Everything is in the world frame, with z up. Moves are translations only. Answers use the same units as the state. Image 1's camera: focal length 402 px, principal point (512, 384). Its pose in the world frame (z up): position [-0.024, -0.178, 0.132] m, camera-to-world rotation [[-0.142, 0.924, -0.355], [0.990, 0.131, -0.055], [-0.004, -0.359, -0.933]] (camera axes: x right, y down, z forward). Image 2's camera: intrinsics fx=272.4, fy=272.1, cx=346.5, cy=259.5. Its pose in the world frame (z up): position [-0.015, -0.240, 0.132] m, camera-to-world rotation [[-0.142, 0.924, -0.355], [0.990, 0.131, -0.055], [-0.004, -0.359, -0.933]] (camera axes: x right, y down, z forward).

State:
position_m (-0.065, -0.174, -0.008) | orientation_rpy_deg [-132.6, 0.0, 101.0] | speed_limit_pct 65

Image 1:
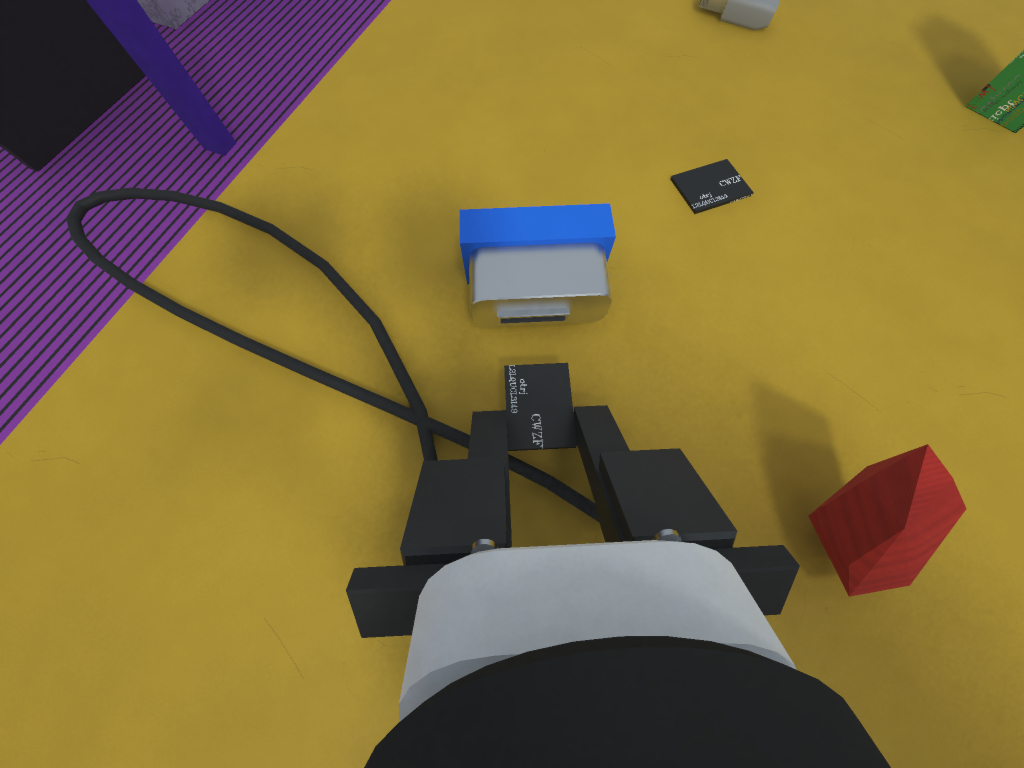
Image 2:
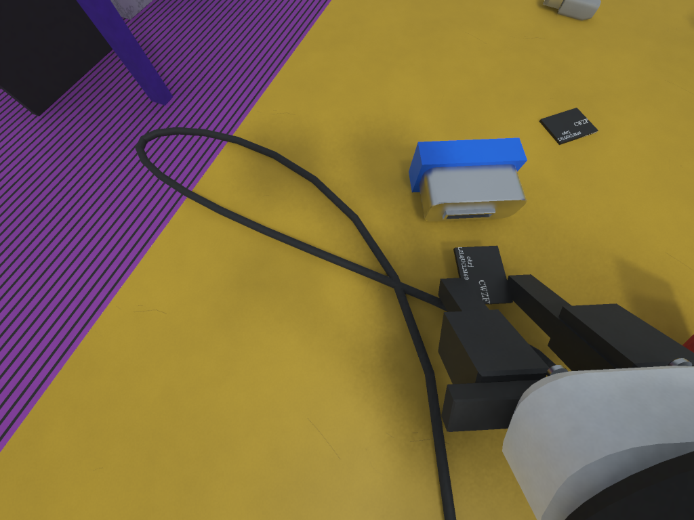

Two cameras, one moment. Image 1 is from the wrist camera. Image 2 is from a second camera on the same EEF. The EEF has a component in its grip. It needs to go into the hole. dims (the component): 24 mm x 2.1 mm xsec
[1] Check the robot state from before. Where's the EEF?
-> (-0.065, -0.174, -0.008)

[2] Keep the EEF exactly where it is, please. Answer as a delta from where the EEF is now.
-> (0.000, 0.000, 0.000)
